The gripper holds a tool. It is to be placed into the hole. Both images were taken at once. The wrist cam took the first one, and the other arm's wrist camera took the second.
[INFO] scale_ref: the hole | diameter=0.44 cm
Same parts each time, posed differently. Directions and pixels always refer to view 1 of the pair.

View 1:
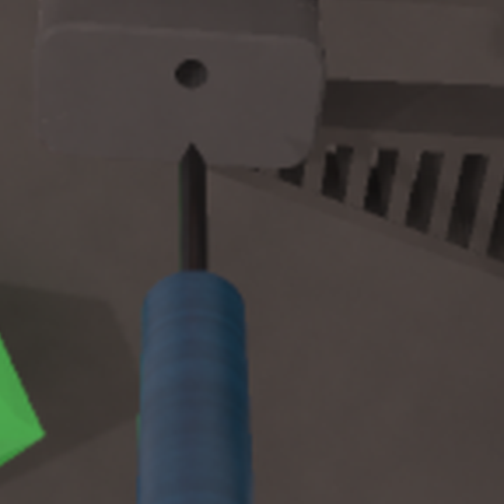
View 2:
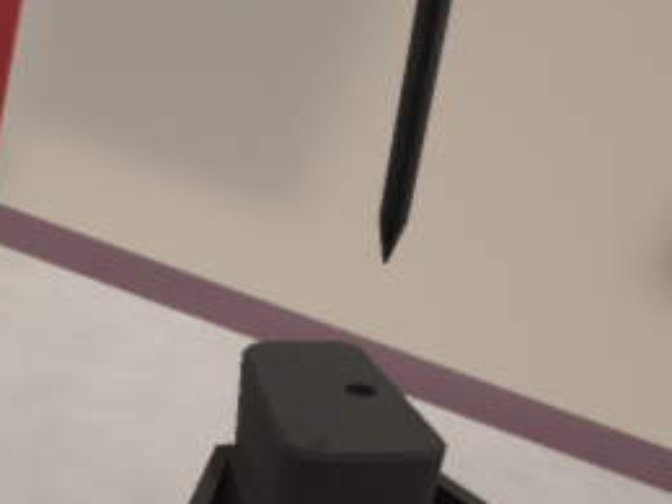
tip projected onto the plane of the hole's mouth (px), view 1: (191, 74)

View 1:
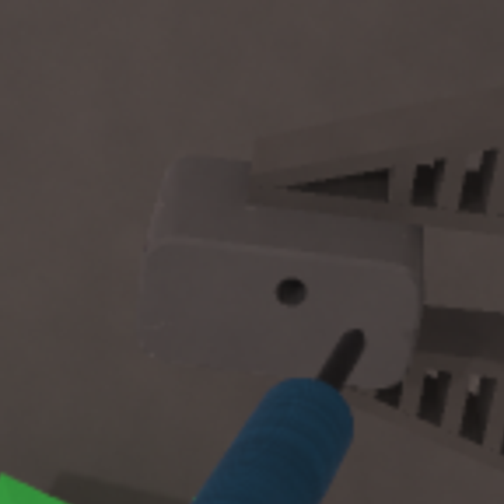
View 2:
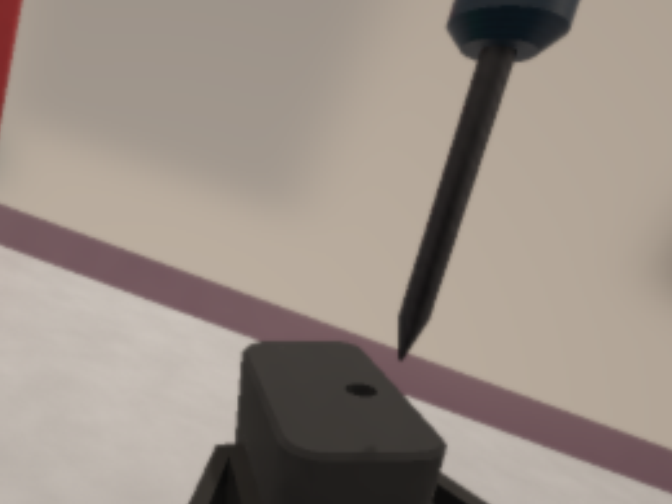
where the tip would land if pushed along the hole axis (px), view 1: (361, 299)

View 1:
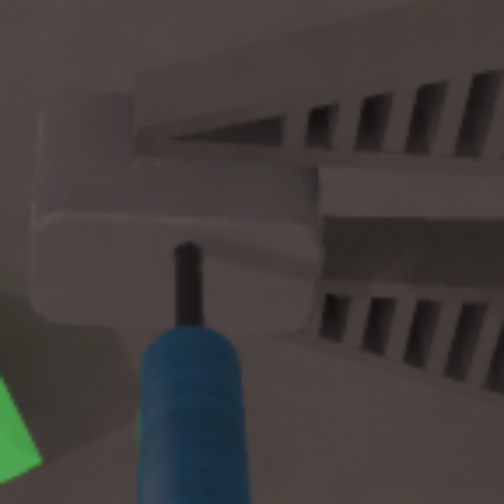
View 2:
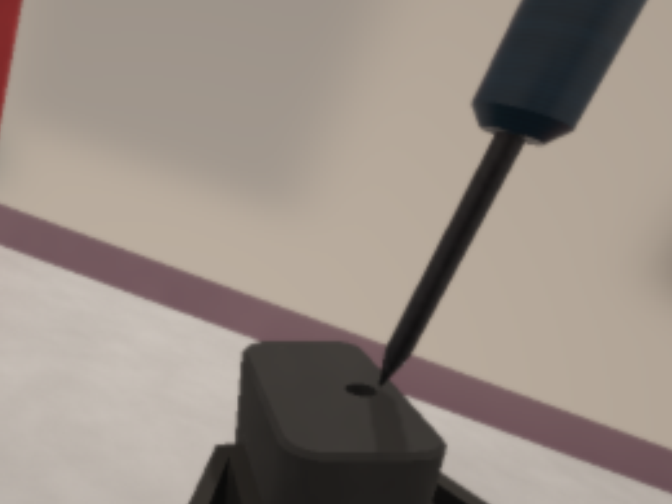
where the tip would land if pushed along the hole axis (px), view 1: (187, 240)
